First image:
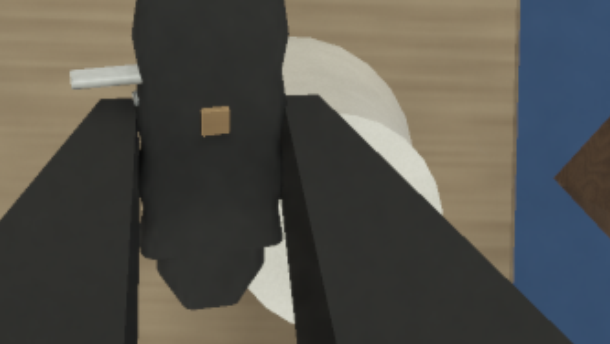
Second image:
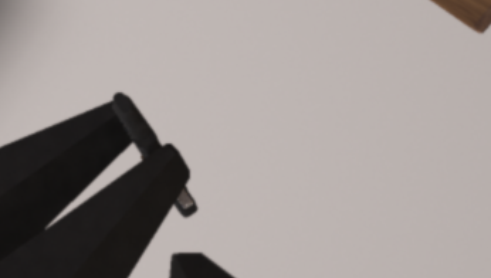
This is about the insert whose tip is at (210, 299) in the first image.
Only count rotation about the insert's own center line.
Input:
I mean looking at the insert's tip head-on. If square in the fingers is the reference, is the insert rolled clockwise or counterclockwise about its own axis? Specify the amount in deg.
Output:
clockwise, 8.2°
